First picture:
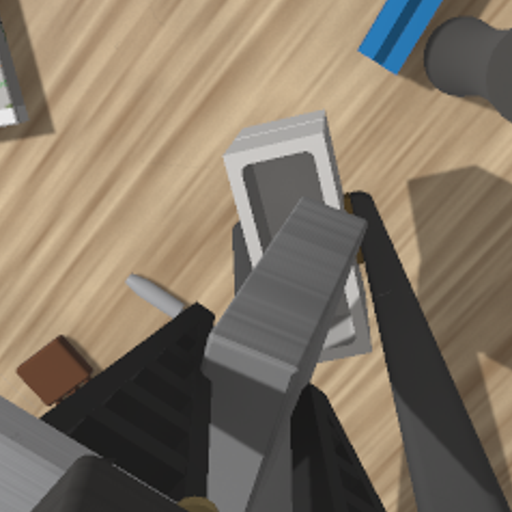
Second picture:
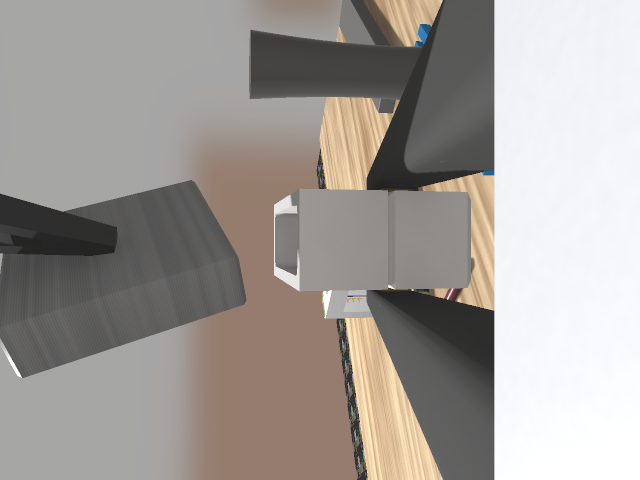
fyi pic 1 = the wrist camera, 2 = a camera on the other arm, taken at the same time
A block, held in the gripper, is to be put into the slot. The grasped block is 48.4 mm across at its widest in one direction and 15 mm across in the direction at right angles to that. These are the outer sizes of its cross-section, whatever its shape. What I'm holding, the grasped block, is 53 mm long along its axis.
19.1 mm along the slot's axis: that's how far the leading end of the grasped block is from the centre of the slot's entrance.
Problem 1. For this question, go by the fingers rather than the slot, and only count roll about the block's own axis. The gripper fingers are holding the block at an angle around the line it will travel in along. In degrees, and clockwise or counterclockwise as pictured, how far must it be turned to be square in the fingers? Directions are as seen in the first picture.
26 degrees, clockwise

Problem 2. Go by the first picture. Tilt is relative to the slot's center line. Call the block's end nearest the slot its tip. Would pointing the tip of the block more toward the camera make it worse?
Yes

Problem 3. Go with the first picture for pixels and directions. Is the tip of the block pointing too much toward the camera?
Yes

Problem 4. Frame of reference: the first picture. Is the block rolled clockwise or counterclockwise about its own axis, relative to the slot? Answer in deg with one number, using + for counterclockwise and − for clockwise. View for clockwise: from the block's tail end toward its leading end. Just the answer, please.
-31

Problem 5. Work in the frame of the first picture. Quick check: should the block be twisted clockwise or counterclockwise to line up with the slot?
counterclockwise

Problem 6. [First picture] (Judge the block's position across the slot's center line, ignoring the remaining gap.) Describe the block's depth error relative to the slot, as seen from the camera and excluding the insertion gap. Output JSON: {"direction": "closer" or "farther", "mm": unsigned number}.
{"direction": "farther", "mm": 2.6}

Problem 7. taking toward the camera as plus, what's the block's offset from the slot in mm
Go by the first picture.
-2.6 mm

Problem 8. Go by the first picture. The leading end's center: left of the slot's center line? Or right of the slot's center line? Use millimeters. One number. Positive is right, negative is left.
2.3
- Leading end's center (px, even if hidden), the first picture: (306, 296)
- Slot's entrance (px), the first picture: (300, 258)
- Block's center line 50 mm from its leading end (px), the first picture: (228, 445)
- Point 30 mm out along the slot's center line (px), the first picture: (295, 302)
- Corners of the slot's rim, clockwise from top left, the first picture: (239, 166), (312, 149), (357, 343), (290, 356)
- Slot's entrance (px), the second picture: (284, 240)
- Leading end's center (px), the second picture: (218, 235)
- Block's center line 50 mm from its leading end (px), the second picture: (25, 289)
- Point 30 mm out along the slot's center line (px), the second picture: (179, 240)
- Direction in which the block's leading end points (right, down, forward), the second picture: [0.91, -0.28, 0.31]
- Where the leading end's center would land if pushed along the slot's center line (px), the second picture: (285, 235)
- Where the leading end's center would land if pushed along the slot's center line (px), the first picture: (308, 269)

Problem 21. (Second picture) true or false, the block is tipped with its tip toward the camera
false

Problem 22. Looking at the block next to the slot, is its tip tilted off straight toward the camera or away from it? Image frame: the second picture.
Its tip is tilted off away from the camera.
